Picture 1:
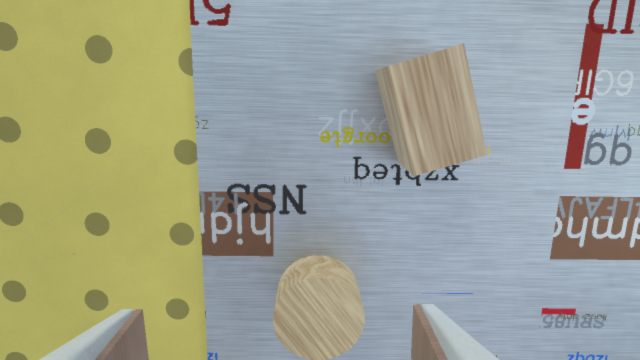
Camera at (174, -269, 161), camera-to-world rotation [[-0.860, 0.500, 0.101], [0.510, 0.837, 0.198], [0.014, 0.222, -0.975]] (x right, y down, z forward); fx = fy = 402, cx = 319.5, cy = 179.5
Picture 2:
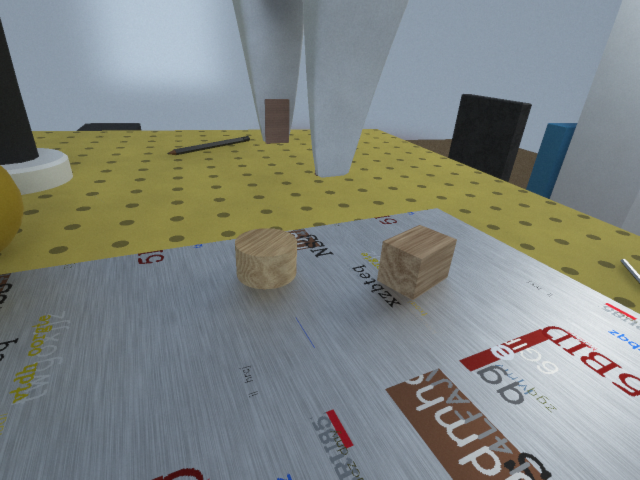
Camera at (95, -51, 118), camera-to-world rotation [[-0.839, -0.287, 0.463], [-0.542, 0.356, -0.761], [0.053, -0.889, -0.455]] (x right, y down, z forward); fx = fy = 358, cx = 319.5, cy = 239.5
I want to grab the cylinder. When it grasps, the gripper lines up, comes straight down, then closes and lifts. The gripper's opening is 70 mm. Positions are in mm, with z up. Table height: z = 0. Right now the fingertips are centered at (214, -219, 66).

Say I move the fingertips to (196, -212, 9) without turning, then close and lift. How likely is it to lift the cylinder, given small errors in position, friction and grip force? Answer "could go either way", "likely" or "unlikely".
unlikely

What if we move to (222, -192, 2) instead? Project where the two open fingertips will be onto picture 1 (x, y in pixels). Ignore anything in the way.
(228, 302) and (388, 299)

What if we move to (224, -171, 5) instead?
(251, 346) and (411, 343)
